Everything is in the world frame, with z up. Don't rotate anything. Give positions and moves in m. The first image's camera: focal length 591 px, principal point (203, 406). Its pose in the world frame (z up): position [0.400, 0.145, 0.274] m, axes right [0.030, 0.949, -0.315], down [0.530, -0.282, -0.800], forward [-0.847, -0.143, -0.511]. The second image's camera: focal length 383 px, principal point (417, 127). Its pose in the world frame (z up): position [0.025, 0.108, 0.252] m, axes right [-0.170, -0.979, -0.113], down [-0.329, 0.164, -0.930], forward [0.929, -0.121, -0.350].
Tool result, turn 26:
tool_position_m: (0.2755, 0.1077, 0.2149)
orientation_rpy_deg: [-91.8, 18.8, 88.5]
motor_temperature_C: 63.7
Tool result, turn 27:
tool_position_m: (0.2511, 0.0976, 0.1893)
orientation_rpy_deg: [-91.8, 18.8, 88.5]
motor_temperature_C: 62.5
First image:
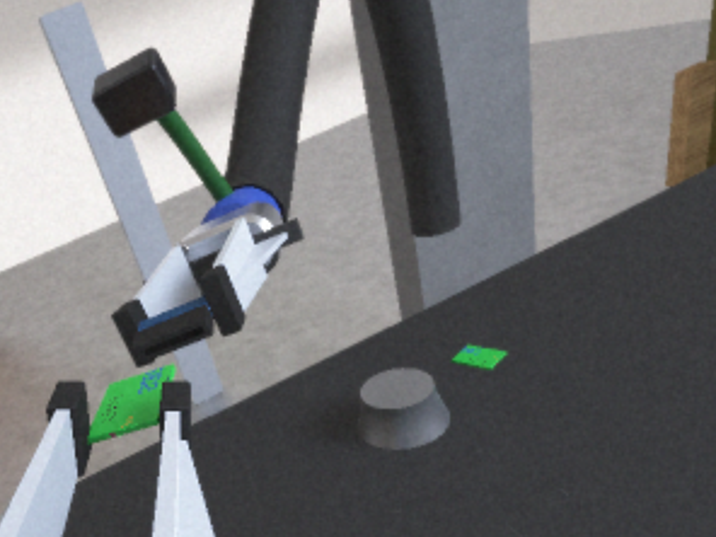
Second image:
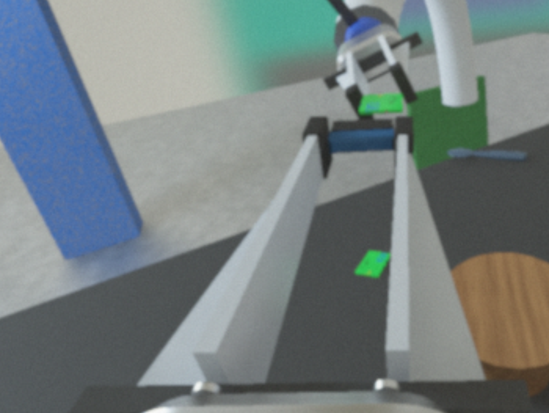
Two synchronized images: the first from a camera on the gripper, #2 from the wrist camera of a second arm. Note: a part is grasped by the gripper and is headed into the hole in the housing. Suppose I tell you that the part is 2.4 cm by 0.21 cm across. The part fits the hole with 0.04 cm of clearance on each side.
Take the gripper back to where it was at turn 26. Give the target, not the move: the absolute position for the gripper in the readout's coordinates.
(0.2755, 0.1077, 0.2149)
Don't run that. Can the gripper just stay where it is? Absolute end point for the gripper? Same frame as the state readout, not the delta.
(0.2511, 0.0976, 0.1893)
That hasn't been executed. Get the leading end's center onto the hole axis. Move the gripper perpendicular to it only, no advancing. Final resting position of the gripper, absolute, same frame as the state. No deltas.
(0.2517, 0.1065, 0.1899)
